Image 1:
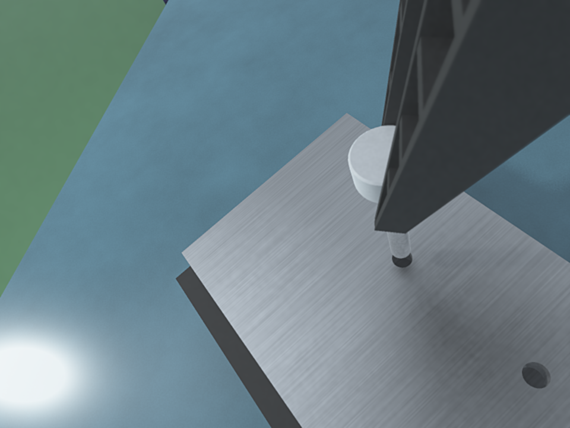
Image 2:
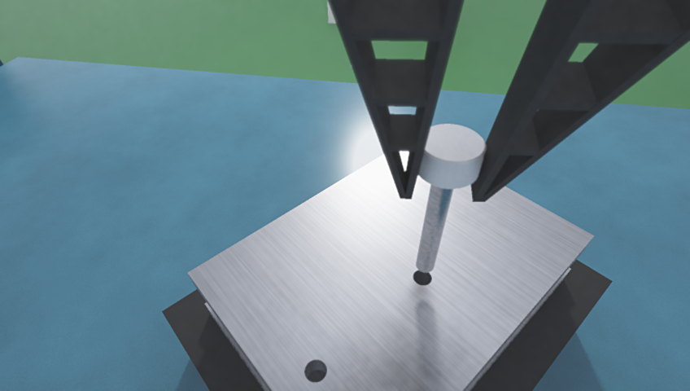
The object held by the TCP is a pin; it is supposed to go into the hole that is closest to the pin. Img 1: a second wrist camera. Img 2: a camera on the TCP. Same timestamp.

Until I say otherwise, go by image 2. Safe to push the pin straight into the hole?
Yes. It's lined up and straight, so guide it straight in.
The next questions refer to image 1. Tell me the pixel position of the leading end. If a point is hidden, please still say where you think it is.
[400, 249]
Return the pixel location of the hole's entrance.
[402, 258]
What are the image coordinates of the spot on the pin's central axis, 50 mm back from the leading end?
[384, 154]
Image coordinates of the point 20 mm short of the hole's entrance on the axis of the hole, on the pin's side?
[397, 230]
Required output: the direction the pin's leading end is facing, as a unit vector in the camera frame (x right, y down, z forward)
[0.30, 0.48, 0.82]
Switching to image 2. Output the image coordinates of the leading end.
[424, 265]
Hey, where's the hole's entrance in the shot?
[422, 277]
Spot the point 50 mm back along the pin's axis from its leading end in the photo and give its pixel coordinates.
[451, 143]
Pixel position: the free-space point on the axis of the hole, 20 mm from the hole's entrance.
[430, 240]
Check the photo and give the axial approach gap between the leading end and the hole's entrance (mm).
7.1 mm
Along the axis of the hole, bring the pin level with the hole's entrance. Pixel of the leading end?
[422, 277]
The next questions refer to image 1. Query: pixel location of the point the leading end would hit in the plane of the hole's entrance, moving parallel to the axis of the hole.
[402, 258]
